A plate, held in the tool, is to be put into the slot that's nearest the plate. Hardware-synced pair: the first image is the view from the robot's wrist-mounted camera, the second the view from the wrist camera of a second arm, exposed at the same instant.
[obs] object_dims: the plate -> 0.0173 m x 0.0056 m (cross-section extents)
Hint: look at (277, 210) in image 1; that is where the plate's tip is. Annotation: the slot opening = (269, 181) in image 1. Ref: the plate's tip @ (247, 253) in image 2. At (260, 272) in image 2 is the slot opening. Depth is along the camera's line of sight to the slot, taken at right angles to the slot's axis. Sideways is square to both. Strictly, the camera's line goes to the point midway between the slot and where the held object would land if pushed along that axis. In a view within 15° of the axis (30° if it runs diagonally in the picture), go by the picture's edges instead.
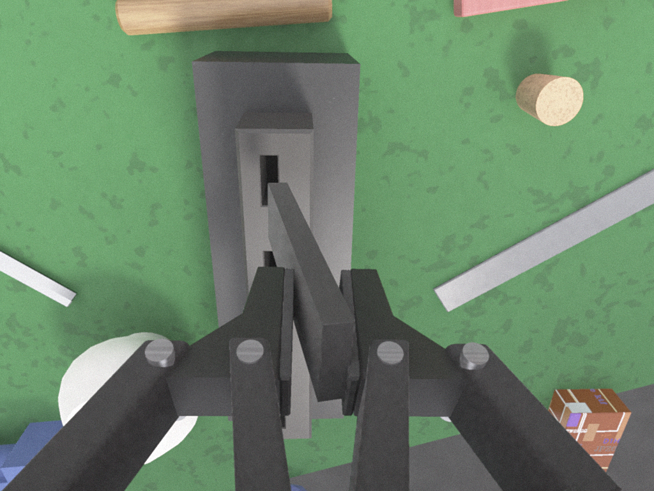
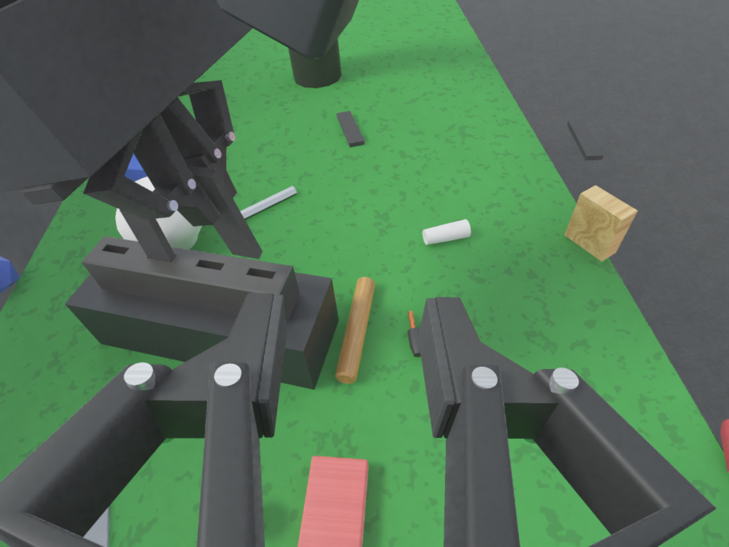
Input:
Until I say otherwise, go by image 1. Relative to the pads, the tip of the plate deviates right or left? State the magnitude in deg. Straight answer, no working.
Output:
11 degrees left

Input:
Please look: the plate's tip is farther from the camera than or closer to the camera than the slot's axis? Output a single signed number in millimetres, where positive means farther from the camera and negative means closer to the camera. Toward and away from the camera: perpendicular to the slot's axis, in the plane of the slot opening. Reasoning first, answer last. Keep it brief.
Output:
Image 1: tip at (277, 210), slot at (269, 181)
Image 2: tip at (247, 253), slot at (260, 272)
Let g be the gap along the axis, d the offset away from image 1's camera, and s the offset to the right in image 1
s ≈ 3.8 mm
In image 1 it looks 7.9 mm out along the axis: 0.33 g + 0.94 d - 0.03 s = 7.9
In image 2 it looks 13.4 mm out along the axis: 0.69 g + 0.52 d - 0.5 s = 13.4
Solving: g = 21.4 mm, d = 1.0 mm
So: 1.0

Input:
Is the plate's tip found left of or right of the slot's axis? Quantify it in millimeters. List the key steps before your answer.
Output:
Tip at (277, 210), slot at (269, 181)
Gap along the axis ≈ 21.1 mm
Pushed straight in, it lands at (280, 186)
Its miss has a component of 11.4 px right
Scale that way ≈ 2.98 px/mm
Offset = 11.4 / 2.98 = 3.8 mm
So: 3.8 mm right

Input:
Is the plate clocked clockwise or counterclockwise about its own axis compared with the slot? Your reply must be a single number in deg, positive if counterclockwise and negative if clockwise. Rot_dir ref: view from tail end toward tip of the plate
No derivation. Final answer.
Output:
-2

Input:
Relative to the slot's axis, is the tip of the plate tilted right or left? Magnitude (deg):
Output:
11 degrees left

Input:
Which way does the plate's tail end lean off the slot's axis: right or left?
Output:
right
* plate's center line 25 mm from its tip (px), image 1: (291, 248)
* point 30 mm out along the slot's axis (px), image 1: (262, 215)
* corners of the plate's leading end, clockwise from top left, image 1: (267, 182), (287, 182), (286, 235), (268, 236)
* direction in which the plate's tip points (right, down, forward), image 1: [-0.24, -0.45, 0.86]
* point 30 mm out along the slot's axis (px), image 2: (249, 238)
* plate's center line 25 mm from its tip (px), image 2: (232, 228)
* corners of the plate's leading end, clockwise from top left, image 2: (236, 246), (262, 251), (259, 259), (232, 254)
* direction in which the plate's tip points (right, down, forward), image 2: [0.11, 0.51, 0.85]
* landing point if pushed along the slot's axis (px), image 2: (256, 276)

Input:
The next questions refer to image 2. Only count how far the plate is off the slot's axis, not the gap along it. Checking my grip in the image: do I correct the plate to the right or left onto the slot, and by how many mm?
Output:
Right, 3.6 mm

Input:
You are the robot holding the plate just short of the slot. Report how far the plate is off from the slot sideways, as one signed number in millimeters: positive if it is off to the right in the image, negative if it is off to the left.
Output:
-3.6 mm
